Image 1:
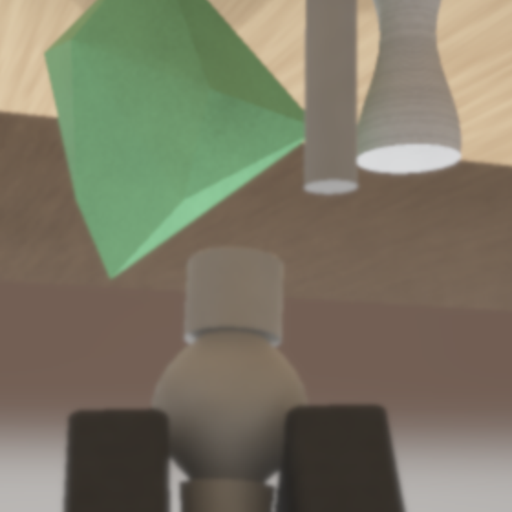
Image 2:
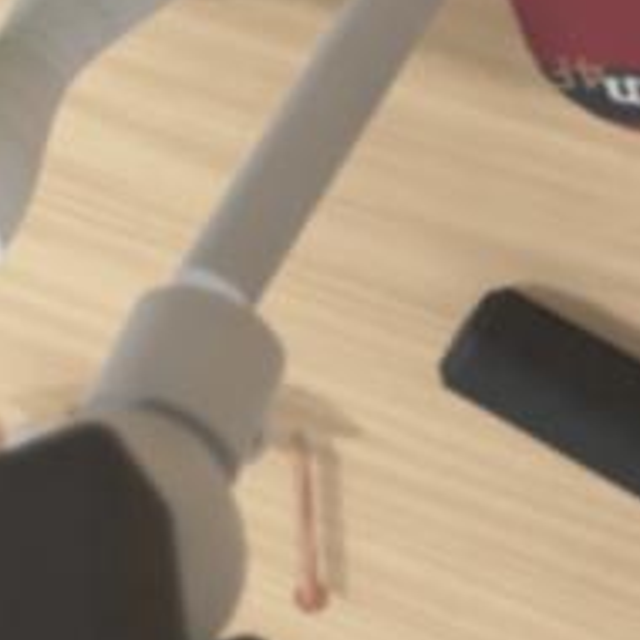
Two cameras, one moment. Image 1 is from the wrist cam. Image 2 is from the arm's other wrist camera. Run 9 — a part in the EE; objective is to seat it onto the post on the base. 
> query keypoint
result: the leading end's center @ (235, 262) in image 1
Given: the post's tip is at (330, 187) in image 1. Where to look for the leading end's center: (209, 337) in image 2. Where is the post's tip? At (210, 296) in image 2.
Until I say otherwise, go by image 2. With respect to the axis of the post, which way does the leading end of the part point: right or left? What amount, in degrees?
Left, 5°
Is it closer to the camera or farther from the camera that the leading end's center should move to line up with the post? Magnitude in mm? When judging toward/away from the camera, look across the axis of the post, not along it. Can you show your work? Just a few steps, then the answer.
Image 2: leading end at (209, 337), post at (210, 296)
Image 1: leading end at (235, 262), post at (330, 187)
Let g be the gap along the axis, d the offset away from image 2's camera, and s the offset to the right in image 2
s ≈ 1.5 mm
In image 2 it looks 2.4 mm out along the axis: 0.88 g + 0.47 d = 2.4
In image 1 it looks -11.1 mm across the axis (right is positive): 0.66 d + 0.75 s = -11.1
Solving: g = 12.6 mm, d = -18.5 mm
Answer: Farther, 18.5 mm
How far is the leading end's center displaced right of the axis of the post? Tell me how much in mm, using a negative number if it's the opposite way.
1.5
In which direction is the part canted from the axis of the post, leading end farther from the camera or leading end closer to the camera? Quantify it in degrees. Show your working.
If it were straight, the part would be seen about 63° from end-on
It's seen about 56° from end-on
Its back end leans 63 - 56 = 7° closer to the camera, so its leading end points farther from the camera
Answer: Farther, 7°
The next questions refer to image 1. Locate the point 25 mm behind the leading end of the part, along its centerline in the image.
(227, 473)
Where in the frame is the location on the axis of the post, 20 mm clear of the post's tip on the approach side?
(330, 339)
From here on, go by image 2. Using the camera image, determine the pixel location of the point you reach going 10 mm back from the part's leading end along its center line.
(154, 453)
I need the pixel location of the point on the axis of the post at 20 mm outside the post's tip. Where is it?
(84, 498)
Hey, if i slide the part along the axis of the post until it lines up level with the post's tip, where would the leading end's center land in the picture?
(293, 200)
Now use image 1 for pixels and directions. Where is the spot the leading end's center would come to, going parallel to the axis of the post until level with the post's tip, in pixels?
(236, 158)
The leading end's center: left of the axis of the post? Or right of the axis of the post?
Left
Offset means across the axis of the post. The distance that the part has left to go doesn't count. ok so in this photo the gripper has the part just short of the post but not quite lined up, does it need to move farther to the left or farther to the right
farther to the right
